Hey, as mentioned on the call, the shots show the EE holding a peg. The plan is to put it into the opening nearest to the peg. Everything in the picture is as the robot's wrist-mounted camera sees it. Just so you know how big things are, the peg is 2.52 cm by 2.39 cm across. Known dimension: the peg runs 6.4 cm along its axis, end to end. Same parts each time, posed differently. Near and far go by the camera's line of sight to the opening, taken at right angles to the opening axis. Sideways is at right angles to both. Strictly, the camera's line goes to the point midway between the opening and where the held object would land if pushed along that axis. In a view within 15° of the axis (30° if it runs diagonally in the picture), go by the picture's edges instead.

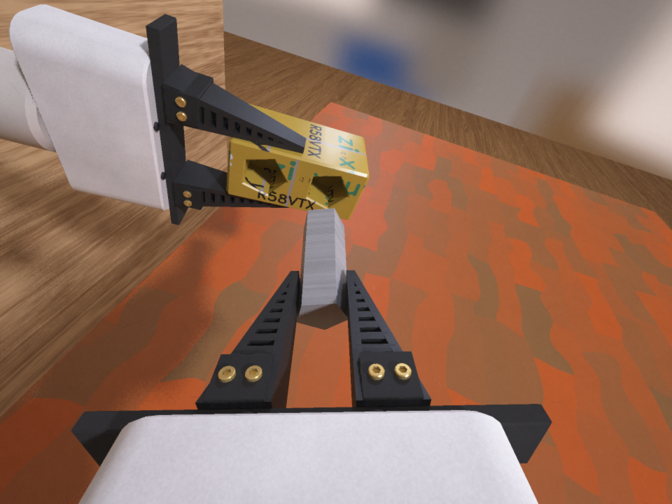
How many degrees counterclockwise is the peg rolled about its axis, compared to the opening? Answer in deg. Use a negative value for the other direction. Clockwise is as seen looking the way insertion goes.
4
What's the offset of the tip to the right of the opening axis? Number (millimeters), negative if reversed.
-2.5
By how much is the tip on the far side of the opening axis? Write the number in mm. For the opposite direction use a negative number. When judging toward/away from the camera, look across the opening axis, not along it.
-0.1
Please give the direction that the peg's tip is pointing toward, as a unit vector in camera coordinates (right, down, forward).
[-0.02, -0.75, 0.66]

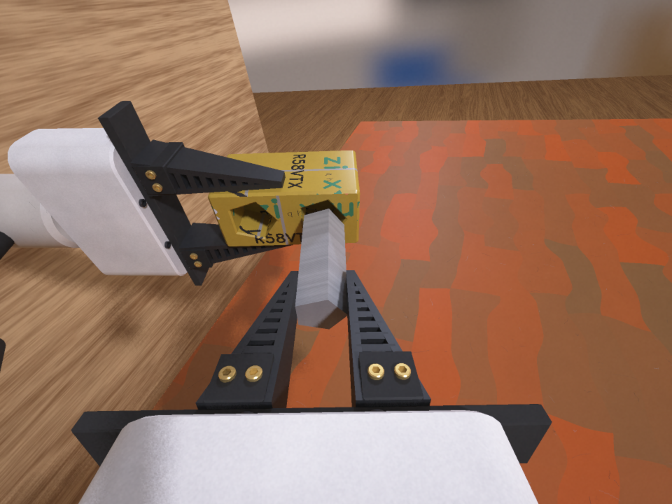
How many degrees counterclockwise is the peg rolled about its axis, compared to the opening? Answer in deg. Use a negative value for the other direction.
-1
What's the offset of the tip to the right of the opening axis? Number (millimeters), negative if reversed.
0.7
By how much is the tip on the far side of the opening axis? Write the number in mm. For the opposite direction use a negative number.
2.2
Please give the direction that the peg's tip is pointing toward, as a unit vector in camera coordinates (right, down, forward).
[-0.01, -0.72, 0.70]

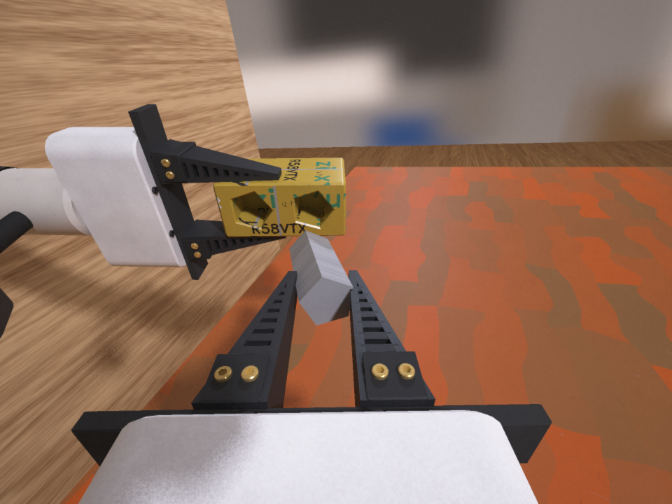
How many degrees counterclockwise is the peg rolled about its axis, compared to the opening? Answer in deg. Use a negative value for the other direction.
27
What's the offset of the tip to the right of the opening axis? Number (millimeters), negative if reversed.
1.2
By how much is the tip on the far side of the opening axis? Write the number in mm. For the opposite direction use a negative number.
12.5
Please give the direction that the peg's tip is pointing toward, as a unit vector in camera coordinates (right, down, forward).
[-0.21, -0.38, 0.90]

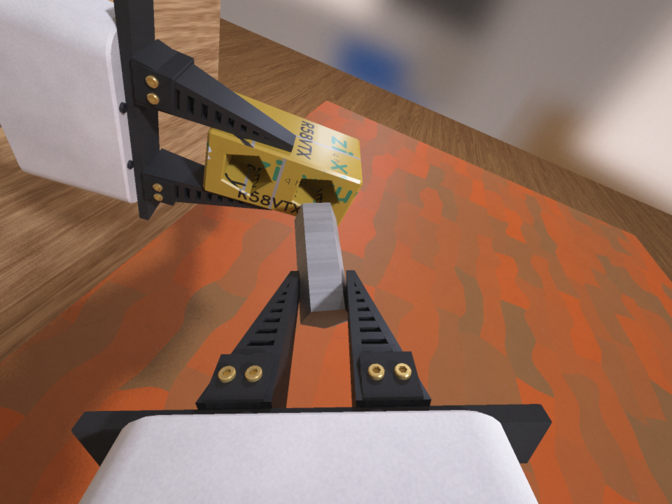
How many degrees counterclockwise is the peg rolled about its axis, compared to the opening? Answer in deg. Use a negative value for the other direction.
-1
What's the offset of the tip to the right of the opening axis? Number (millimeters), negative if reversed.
0.9
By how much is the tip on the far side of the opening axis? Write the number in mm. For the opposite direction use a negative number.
3.0
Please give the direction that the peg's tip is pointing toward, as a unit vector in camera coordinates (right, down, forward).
[-0.12, -0.83, 0.54]

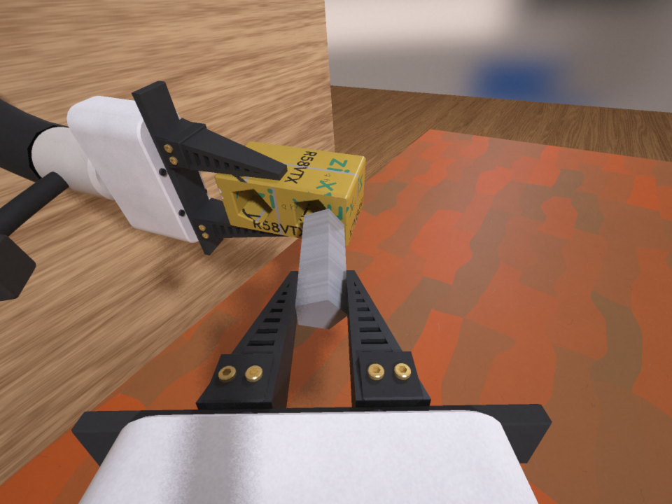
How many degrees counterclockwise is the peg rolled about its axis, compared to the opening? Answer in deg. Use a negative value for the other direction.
0
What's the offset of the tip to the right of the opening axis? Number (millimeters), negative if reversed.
7.6
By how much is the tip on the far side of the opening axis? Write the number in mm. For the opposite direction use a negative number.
-3.3
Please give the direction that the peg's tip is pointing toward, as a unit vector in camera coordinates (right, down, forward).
[-0.01, -0.72, 0.70]

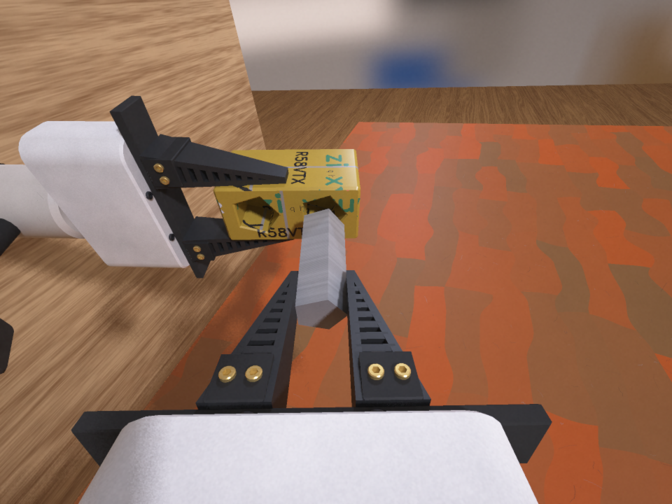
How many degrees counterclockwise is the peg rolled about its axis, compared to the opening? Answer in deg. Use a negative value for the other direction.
0
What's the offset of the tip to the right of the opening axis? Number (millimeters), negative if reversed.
0.0
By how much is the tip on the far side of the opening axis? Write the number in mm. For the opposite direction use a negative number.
0.0
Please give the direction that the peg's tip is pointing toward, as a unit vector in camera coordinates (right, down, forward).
[-0.01, -0.72, 0.70]

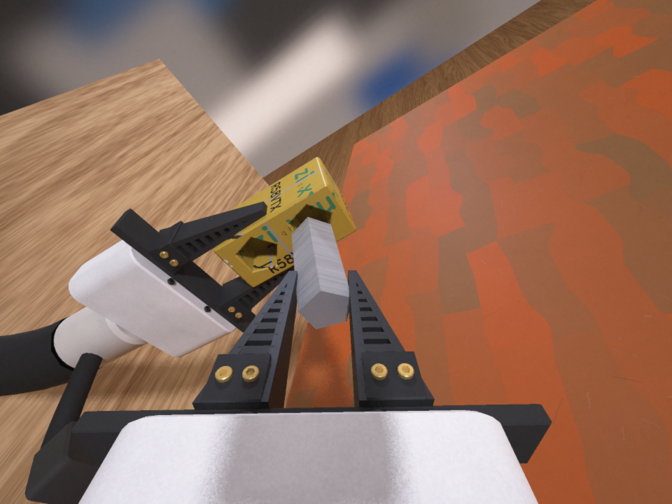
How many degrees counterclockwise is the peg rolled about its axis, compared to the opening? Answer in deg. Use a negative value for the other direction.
0
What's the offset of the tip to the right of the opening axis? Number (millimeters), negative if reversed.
-0.8
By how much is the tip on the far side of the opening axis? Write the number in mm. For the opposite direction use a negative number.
0.6
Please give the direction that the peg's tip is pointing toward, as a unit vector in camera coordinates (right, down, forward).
[-0.17, -0.59, 0.79]

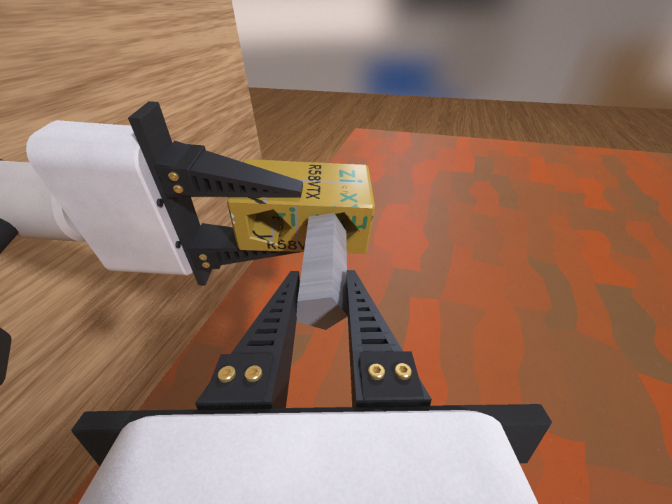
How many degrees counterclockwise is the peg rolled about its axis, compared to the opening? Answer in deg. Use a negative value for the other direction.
-4
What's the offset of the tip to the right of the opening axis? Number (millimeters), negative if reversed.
-6.2
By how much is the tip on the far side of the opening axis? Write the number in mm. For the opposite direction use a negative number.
-3.8
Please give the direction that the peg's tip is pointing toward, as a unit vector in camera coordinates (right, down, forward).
[0.01, -0.67, 0.75]
